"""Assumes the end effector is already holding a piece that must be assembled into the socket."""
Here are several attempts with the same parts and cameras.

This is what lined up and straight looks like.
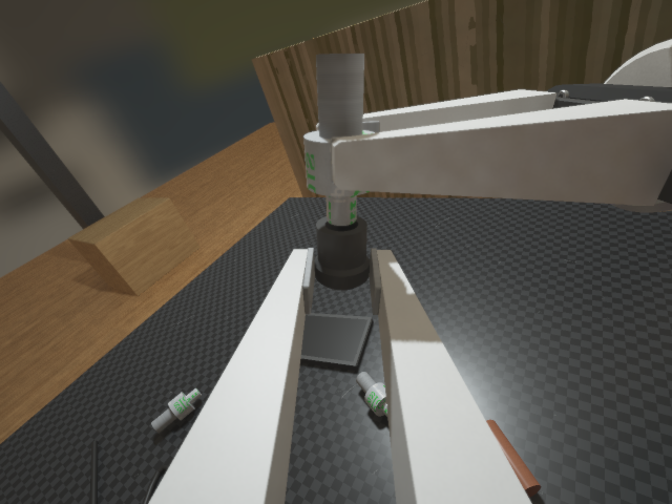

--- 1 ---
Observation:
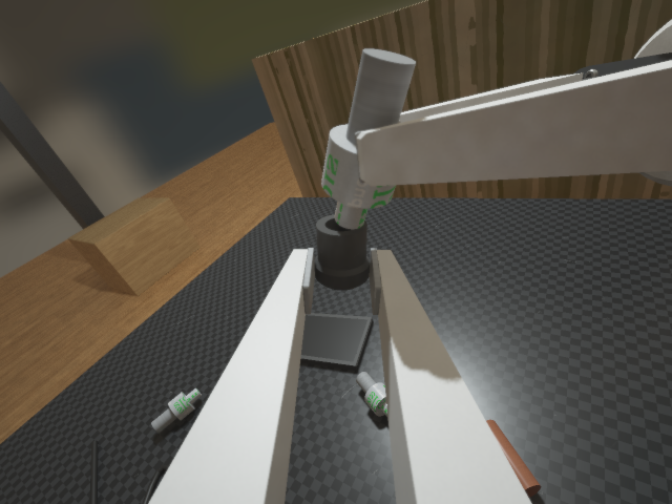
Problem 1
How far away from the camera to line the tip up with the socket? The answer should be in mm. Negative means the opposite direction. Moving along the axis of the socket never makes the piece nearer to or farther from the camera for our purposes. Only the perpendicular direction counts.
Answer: 2.7

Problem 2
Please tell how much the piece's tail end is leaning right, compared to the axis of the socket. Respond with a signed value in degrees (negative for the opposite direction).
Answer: 11

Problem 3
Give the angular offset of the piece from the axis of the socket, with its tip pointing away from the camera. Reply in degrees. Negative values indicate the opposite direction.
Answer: 11
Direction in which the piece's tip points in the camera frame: [-0.17, 0.75, 0.64]

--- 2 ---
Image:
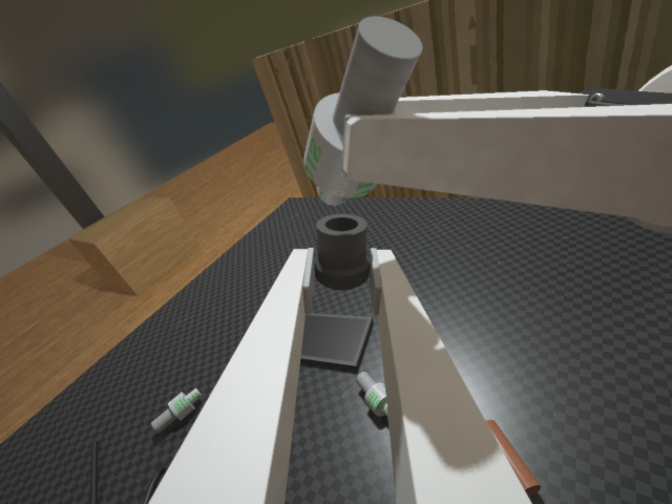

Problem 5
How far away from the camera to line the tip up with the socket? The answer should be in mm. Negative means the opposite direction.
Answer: 3.5

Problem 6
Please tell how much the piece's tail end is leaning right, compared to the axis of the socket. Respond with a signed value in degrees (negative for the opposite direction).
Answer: 15

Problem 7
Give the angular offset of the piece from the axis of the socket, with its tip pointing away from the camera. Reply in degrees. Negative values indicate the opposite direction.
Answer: 32
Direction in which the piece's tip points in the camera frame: [-0.24, 0.47, 0.85]

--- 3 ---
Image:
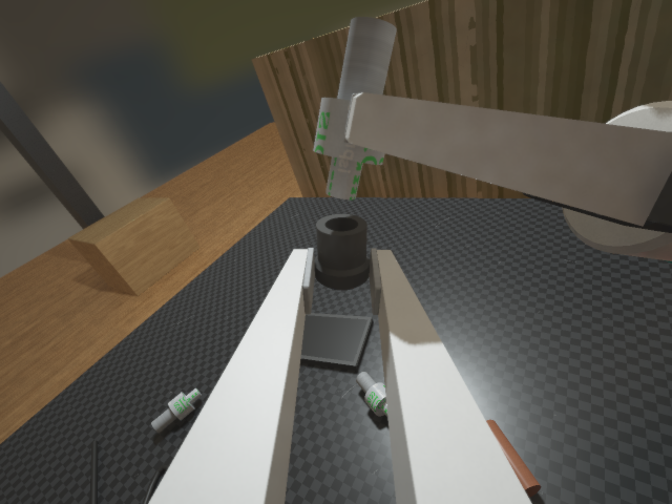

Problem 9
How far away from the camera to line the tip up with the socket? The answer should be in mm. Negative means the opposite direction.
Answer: 0.0

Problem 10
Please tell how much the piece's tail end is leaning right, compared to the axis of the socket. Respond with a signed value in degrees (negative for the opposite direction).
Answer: 12

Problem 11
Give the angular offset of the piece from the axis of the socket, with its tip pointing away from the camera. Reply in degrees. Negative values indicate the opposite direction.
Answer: -10
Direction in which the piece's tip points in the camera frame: [-0.19, 0.93, 0.33]

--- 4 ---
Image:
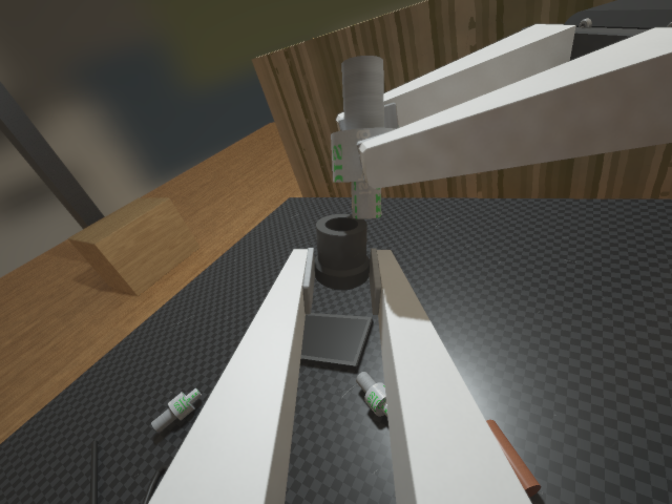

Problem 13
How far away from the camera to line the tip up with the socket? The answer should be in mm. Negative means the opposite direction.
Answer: -2.8

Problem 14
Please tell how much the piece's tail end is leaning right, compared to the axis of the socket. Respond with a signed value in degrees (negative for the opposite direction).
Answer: -3

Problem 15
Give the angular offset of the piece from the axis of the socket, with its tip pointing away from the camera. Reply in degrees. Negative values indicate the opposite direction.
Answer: -17
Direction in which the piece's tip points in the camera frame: [0.05, 0.97, 0.22]

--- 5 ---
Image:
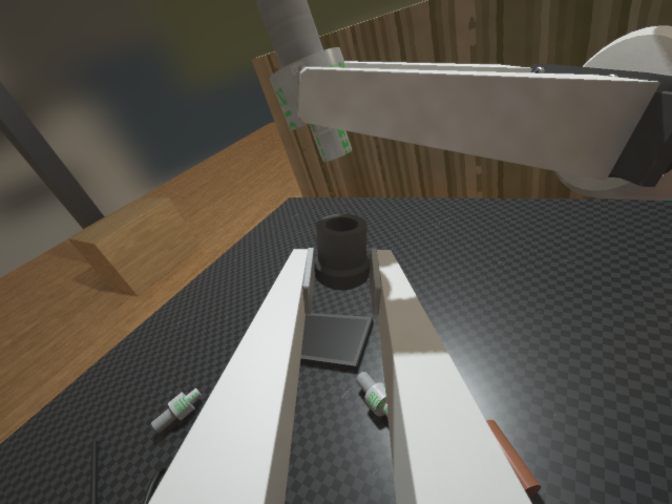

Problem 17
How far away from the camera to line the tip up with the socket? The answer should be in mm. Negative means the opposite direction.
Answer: -5.2

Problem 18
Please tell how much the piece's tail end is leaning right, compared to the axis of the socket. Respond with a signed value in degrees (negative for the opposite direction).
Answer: -20

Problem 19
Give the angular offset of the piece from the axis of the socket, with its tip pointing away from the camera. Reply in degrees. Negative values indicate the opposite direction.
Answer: -6
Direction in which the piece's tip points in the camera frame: [0.35, 0.86, 0.38]

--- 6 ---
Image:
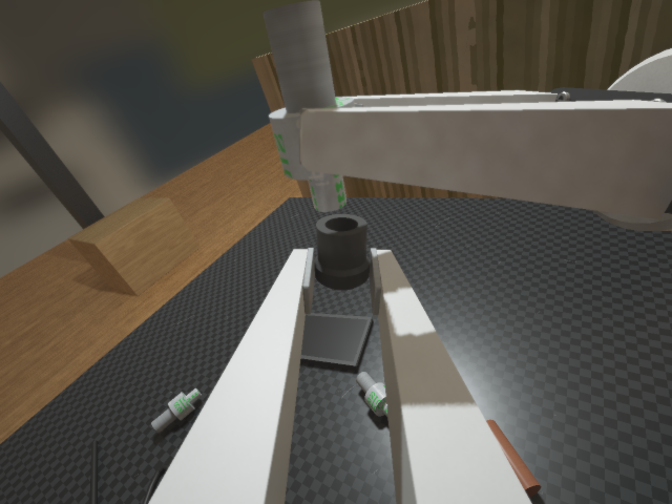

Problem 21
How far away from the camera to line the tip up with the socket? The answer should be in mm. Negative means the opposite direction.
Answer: 10.9

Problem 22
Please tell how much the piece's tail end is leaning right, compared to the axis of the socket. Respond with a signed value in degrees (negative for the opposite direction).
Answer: -9

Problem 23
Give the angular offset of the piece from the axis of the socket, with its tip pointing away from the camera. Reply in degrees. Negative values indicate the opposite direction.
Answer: 3
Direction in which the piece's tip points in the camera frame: [0.17, 0.83, 0.53]
